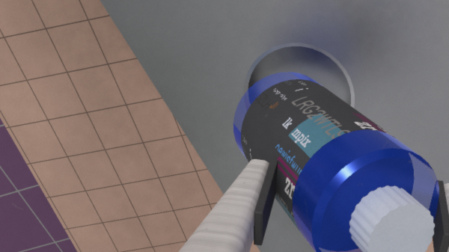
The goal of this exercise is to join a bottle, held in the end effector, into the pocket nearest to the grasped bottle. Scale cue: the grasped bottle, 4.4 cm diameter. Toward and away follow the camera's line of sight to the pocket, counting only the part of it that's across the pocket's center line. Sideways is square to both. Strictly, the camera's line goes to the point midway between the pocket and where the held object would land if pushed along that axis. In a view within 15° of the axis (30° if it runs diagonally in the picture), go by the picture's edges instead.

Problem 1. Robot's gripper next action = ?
Tilt the bottle's tail end 25° left and 12° away from the camera, pivoting on its leading end. Shift the bottle 3.1 mm right and 5.3 mm away from the camera. Then guide it straight in.
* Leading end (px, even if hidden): (283, 121)
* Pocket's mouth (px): (299, 98)
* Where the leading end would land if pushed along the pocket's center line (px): (296, 86)
